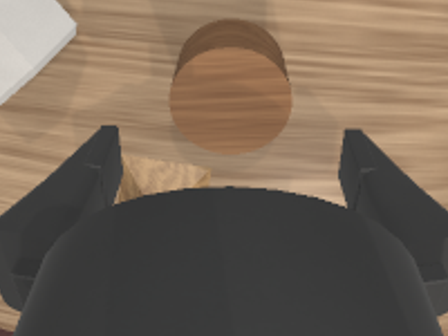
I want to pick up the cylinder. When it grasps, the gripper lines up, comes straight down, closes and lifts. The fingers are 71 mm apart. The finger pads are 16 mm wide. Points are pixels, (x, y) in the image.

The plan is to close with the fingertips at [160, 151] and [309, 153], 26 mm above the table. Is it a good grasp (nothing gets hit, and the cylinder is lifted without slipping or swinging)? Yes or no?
No
